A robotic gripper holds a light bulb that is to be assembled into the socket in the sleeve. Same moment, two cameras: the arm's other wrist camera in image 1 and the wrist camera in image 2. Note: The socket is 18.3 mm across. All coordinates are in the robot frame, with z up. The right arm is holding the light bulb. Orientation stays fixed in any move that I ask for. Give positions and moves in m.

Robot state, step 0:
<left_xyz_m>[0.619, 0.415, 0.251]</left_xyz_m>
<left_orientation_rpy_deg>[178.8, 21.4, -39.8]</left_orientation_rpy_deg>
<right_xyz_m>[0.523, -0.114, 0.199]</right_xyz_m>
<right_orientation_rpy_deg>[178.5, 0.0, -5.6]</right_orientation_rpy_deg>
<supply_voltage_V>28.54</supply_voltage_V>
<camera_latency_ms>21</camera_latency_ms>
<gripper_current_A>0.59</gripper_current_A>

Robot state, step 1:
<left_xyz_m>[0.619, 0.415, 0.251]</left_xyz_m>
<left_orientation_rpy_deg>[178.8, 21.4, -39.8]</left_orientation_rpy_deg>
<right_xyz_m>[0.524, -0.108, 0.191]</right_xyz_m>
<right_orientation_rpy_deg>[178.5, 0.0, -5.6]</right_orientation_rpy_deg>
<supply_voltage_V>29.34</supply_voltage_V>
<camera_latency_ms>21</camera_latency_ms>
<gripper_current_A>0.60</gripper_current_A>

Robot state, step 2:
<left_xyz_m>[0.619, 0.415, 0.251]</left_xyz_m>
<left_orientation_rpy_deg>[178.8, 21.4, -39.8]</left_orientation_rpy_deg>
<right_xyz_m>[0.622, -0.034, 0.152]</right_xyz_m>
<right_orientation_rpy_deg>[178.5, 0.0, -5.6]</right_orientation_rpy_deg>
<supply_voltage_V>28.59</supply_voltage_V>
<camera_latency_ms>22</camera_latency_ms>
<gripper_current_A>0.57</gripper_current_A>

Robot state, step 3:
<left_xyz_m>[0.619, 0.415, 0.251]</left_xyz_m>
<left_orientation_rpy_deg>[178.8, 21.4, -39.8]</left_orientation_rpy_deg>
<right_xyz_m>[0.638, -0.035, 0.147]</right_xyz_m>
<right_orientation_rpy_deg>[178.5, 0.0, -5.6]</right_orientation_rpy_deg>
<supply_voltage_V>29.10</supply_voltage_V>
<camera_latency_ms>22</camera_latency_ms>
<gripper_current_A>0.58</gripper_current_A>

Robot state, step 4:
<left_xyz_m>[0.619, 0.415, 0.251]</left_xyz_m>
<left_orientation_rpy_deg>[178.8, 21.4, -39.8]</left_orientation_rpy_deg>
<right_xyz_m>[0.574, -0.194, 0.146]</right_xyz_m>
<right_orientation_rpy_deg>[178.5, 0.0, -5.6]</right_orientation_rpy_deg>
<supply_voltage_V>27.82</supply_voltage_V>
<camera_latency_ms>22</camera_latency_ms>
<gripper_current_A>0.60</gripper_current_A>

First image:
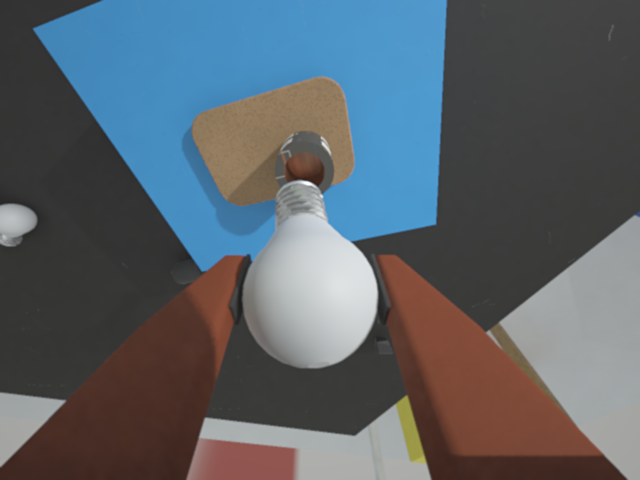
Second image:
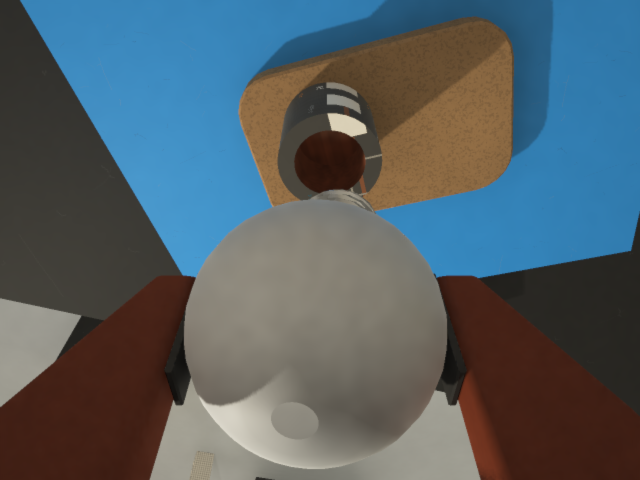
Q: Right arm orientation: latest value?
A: [178.5, 0.0, -5.6]
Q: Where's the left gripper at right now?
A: [0.619, 0.415, 0.251]
